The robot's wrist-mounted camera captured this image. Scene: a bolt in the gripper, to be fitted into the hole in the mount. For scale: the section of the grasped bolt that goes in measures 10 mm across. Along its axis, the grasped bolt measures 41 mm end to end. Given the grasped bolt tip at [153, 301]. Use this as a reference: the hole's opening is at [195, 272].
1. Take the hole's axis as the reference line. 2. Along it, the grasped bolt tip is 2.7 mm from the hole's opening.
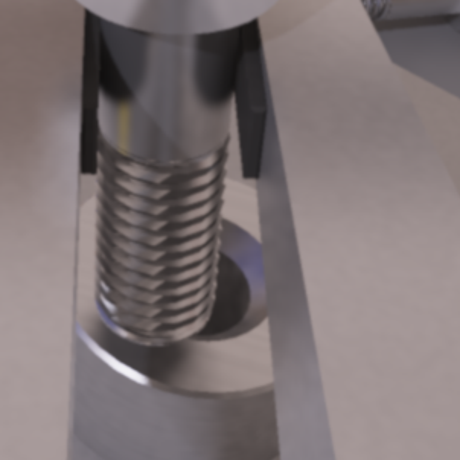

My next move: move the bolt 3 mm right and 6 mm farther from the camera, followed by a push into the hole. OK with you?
Not yet. Tilt the bolt's tail end 6 degrees right and 2 degrees closer to the camera, pivoting on its bottom. Then make that move, and guide it straight in.
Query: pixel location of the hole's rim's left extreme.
[138, 258]
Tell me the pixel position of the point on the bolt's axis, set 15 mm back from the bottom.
[161, 167]
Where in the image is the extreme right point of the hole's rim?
[254, 287]
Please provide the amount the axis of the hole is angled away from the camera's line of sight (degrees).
40
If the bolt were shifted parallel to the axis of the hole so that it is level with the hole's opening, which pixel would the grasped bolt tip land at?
[149, 321]
